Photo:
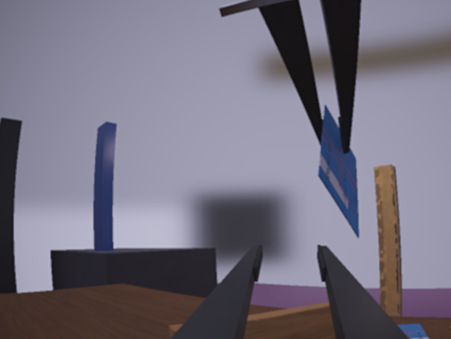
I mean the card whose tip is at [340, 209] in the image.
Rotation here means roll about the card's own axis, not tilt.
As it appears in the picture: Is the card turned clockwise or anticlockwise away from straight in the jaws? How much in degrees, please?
19° anticlockwise

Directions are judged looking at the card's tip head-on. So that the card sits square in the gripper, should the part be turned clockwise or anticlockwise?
clockwise
